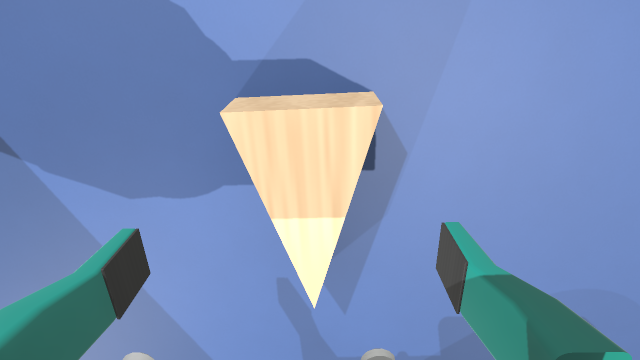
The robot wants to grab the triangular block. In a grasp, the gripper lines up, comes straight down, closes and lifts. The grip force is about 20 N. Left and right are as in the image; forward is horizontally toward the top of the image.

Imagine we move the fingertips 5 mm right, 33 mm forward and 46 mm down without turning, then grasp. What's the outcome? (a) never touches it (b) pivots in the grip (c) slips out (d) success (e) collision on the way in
d

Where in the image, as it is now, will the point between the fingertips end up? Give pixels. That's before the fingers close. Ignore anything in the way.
(310, 100)

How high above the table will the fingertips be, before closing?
11 mm

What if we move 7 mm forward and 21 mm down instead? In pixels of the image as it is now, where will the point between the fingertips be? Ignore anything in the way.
(296, 194)

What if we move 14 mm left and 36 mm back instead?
(251, 340)
